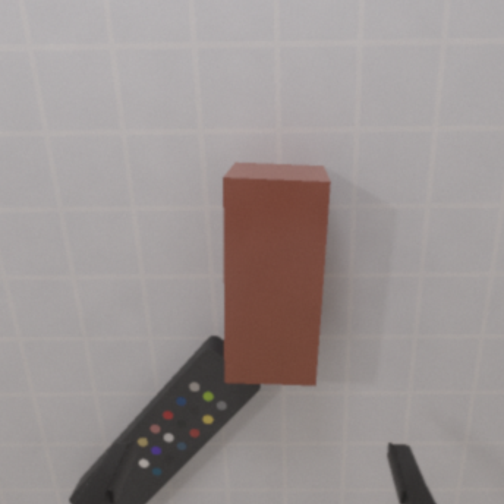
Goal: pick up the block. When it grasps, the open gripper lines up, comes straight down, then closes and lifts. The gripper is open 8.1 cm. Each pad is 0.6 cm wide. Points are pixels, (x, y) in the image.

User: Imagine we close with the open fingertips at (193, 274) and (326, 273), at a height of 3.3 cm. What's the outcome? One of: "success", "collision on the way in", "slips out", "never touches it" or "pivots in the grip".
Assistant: success
